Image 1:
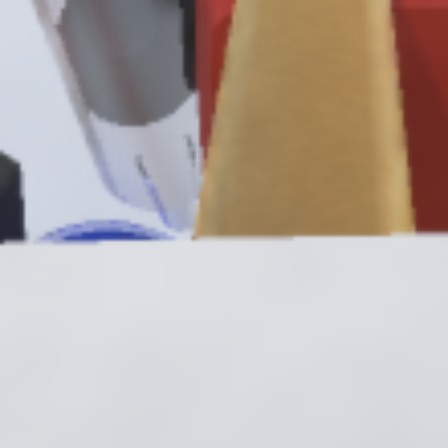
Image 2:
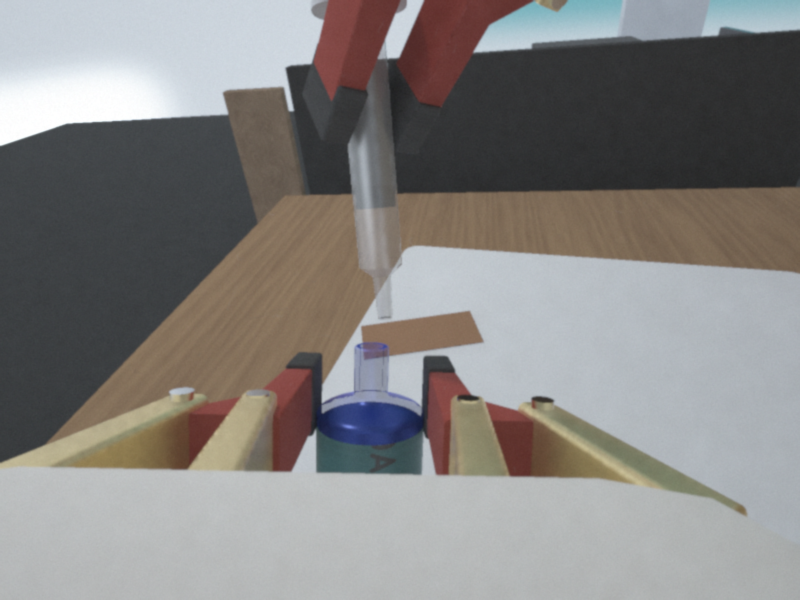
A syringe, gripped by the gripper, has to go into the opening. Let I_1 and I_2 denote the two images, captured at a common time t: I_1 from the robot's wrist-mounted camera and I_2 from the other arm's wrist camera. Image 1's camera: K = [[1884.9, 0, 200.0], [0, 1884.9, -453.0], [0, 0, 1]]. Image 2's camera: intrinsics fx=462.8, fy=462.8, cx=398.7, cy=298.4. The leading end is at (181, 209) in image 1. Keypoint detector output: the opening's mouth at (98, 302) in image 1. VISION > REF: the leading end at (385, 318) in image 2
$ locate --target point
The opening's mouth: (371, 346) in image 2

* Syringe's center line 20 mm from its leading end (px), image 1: (155, 123)
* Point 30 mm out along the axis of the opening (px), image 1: (88, 178)
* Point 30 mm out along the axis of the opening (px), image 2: (373, 238)
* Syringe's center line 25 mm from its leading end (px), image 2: (378, 234)
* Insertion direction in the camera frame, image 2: [-0.03, 0.99, 0.14]
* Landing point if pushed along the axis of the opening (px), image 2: (384, 338)
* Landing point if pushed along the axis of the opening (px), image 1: (181, 233)
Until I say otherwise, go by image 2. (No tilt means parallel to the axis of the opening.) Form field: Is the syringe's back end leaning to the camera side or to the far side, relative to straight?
The back end leans 3.8° to the camera side.
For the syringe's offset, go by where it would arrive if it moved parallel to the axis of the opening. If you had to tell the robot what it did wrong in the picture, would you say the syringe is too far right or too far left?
I'd say it's too far right.
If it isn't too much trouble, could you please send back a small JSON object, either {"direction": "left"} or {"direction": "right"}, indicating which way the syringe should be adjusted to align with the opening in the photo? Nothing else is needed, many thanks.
{"direction": "left"}
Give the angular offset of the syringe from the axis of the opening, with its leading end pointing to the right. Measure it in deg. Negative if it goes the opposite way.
6.0
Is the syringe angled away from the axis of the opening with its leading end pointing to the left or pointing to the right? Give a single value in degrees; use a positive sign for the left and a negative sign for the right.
-6.0
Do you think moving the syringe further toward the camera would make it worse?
No
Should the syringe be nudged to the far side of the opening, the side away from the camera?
No
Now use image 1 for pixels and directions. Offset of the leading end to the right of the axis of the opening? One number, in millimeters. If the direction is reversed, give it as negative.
8.3
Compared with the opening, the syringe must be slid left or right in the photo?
Left
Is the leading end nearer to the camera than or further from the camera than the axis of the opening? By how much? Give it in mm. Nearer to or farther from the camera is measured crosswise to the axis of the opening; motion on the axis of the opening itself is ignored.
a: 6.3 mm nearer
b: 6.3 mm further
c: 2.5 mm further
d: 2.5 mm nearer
b
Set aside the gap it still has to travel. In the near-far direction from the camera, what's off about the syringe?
It's too far from the camera.
